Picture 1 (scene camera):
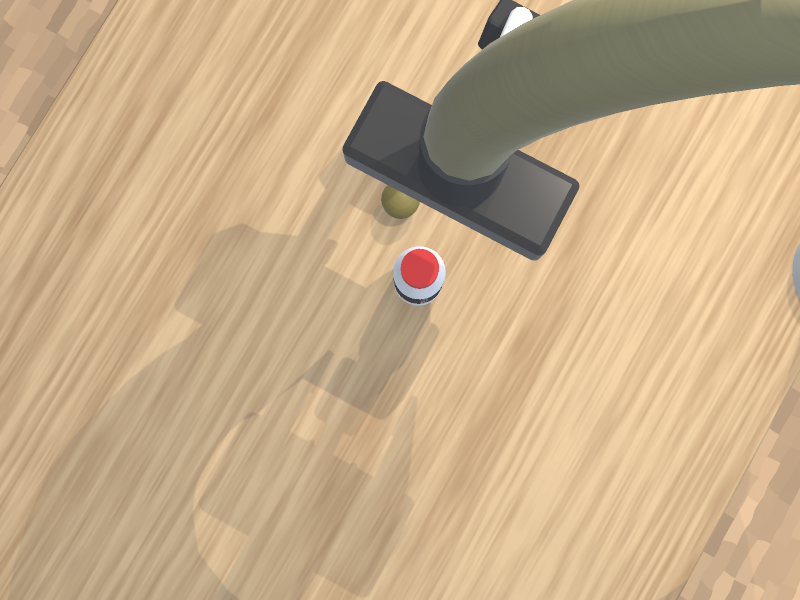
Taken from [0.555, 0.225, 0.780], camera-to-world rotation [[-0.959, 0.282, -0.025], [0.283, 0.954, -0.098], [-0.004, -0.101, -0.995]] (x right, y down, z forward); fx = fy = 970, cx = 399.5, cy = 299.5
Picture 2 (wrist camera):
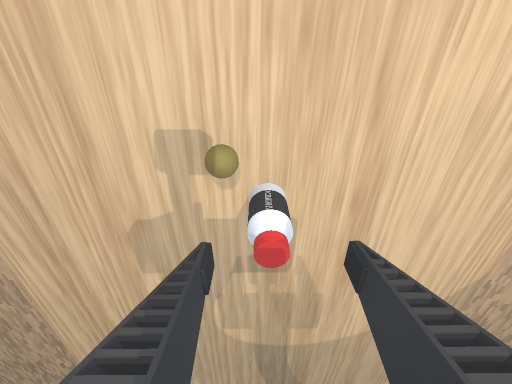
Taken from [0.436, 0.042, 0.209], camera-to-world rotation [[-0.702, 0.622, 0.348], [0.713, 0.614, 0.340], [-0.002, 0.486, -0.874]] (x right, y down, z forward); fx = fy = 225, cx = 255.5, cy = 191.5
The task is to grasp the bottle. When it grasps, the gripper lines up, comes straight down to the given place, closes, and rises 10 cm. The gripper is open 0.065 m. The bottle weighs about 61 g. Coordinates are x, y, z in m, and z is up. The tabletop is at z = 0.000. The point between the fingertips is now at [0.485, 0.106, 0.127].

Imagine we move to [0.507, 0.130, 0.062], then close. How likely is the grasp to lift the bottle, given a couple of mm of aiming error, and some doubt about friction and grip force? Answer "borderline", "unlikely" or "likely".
borderline
